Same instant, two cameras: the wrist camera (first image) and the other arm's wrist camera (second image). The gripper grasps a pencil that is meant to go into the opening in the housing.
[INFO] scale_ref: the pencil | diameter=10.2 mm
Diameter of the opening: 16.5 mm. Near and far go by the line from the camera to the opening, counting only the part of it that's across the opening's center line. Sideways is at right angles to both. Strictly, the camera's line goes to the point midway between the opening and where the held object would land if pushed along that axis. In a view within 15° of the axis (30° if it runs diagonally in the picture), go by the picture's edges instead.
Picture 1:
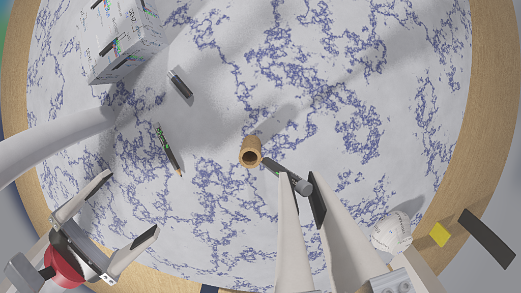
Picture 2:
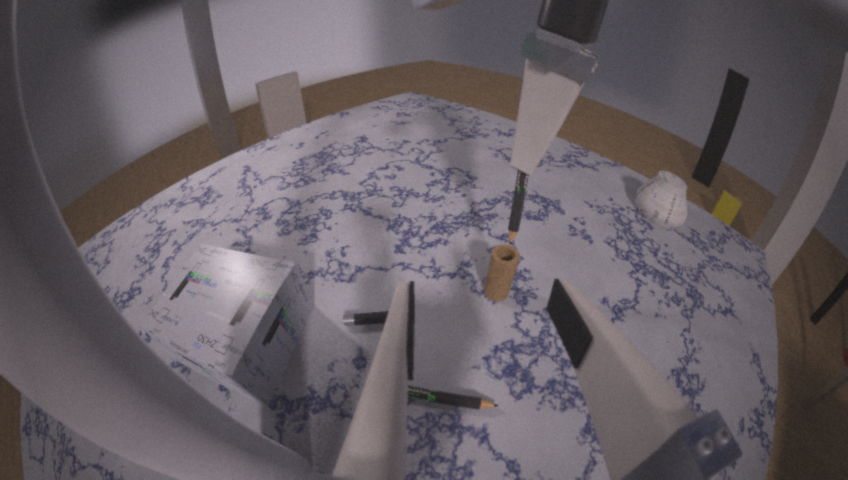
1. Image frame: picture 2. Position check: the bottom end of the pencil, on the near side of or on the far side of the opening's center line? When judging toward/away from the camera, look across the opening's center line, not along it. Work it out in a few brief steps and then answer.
Picture 2: leading end at (510, 244), opening at (506, 253)
Picture 1: leading end at (261, 158), opening at (249, 158)
Let g be the gap along the axis, d the offset away from picture 2's camera, and s the offset to the right in picture 2
s ≈ 1.7 mm
In picture 2 it looks 8.7 mm out along the axis: 0.73 g + 0.68 d = 8.7
In picture 1 it looks 11.6 mm across the axis (right is positive): 0.95 d + 0.32 s = 11.6
Solving: g = 1.1 mm, d = 11.6 mm
So: far side
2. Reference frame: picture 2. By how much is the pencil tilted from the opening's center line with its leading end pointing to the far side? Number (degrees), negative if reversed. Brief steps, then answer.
If it were straight, the pencil would be seen about 49° from end-on
It's seen about 69° from end-on
Its rear end leans 69 - 49 = 20° to the far side, so its leading end points to the near side
So: -20
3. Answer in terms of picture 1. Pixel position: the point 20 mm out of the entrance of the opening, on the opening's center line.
(249, 166)
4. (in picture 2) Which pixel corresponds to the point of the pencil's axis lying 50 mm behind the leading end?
(520, 188)
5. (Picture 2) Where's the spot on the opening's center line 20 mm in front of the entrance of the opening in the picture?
(510, 236)
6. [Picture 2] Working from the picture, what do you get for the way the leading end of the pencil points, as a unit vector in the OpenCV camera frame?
[-0.08, 0.92, 0.38]
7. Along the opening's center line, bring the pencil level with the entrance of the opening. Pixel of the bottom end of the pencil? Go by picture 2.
(510, 245)
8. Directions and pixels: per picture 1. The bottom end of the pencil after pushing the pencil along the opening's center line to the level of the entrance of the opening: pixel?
(261, 157)
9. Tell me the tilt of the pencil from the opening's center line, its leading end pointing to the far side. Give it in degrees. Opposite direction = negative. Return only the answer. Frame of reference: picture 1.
+8
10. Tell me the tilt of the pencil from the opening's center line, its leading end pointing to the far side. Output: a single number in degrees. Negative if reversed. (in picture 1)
+8
